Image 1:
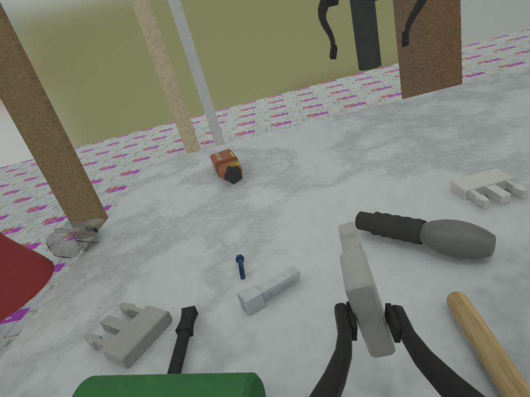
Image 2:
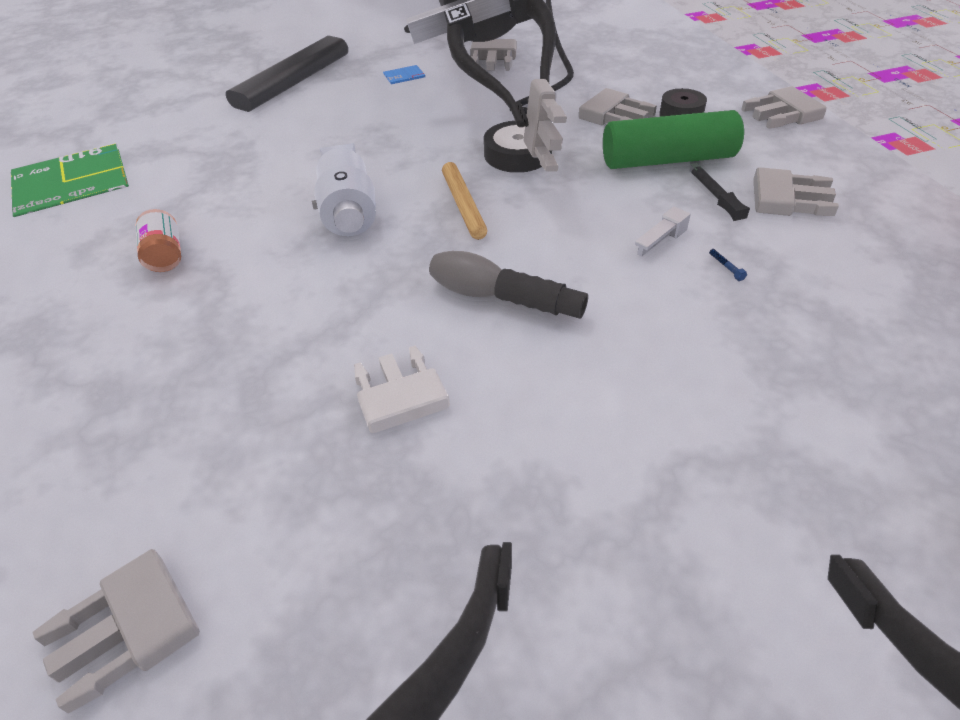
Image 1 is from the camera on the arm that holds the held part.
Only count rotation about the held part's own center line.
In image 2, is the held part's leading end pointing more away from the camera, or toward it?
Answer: Toward

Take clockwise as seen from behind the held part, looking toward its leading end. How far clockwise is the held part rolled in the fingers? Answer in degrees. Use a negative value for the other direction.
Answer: -20
